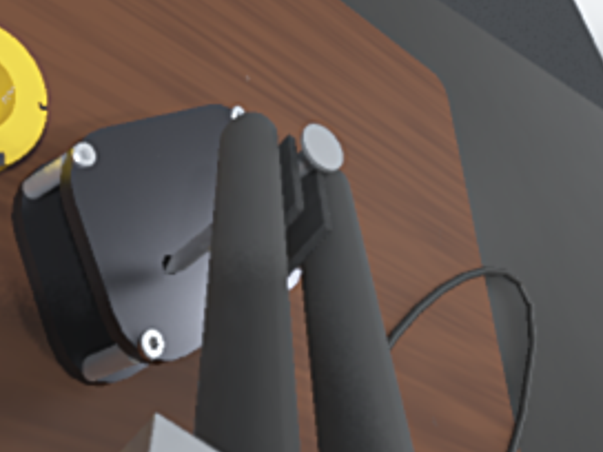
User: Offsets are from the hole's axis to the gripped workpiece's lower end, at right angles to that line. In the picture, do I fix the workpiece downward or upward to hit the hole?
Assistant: Fix it upward in the picture.
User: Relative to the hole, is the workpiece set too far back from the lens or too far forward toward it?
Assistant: Too far forward toward the lens, 3 mm.
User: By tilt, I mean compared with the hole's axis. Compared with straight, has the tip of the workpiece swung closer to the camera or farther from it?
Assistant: farther
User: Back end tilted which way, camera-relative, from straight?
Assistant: Toward the camera.
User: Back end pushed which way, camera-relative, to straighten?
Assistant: Away from the camera.
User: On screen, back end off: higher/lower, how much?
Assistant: Higher, 9°
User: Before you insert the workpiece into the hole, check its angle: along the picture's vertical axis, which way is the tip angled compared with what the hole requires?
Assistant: Down
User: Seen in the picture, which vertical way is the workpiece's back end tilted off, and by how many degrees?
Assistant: Up, 9°
